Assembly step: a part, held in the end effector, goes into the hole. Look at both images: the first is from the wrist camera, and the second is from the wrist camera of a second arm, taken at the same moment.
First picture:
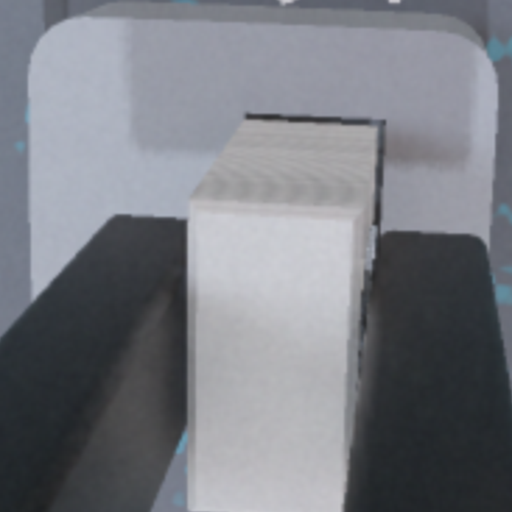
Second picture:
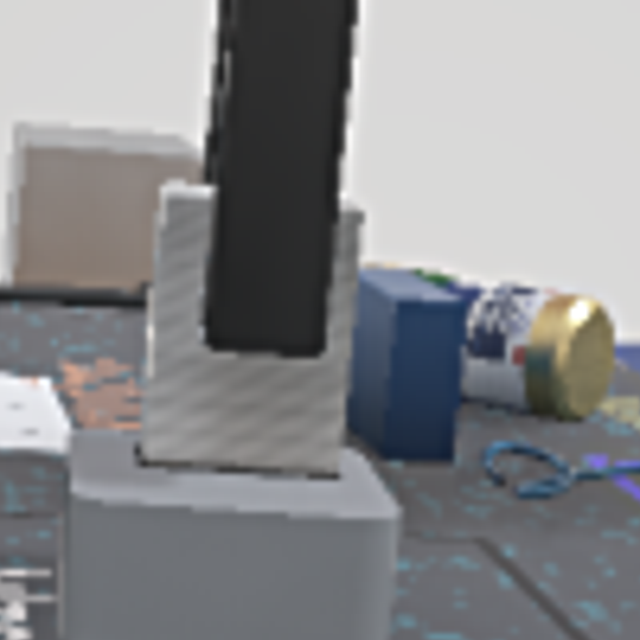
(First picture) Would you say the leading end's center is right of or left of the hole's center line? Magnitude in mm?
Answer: 0.4 mm left
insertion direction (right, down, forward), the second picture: [-0.10, 0.98, 0.15]
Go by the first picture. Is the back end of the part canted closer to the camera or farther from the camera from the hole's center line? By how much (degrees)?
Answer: 0 degrees
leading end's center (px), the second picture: x=237, y=462
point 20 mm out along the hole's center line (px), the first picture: x=295, y=298
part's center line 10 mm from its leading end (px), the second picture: x=242, y=397
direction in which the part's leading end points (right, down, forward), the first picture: [-0.02, -0.20, 0.98]
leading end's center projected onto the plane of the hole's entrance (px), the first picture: x=306, y=246
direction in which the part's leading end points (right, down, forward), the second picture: [-0.10, 0.98, 0.15]
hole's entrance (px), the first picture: x=310, y=245
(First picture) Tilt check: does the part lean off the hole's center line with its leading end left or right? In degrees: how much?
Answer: 0 degrees
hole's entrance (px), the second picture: x=236, y=463
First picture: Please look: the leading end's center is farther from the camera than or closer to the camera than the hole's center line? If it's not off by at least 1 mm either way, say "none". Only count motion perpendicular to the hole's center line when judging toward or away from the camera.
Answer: none
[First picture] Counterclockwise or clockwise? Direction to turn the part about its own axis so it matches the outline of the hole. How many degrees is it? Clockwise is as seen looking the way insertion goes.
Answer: 0 degrees
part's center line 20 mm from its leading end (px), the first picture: x=291, y=298
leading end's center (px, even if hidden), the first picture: x=306, y=246
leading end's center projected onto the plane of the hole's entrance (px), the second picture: x=237, y=463
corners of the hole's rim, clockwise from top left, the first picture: x=244, y=113, x=385, y=119, x=374, y=372, x=240, y=365
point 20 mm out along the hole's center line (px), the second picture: x=248, y=331
